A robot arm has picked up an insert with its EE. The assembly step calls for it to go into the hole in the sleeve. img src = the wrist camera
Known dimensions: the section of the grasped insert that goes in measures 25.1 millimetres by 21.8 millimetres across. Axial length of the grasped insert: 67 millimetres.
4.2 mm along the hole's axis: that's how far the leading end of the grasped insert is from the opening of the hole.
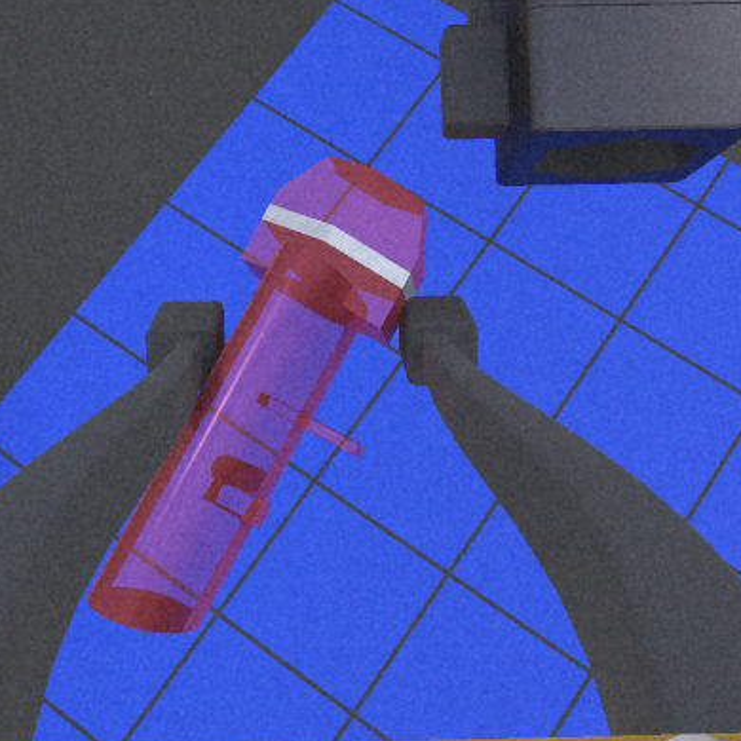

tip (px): x=379, y=187
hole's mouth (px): x=614, y=159
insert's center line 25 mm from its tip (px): x=294, y=341
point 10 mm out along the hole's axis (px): x=618, y=227
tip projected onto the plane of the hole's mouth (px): x=378, y=158
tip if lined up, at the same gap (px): x=616, y=187
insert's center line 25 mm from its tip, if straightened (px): x=384, y=363
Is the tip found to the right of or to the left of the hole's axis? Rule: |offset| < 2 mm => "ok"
left
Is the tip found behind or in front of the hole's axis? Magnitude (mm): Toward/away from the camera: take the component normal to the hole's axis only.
in front, 9.3 mm
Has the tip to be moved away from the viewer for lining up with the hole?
yes
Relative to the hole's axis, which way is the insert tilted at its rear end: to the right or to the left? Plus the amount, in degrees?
left, 29°
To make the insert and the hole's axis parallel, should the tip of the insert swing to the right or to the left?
left
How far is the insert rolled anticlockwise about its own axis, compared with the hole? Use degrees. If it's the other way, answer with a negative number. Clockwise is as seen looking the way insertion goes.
+10
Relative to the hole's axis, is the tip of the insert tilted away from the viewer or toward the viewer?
away
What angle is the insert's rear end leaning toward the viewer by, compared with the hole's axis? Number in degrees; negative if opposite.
+6
